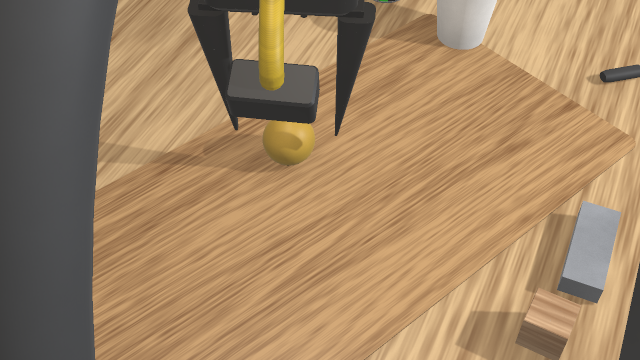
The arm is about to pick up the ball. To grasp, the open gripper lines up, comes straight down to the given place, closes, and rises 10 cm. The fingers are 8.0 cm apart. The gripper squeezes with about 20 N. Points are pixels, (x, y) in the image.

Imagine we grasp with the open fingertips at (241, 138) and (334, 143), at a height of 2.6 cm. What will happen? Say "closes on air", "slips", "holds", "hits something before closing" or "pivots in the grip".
holds
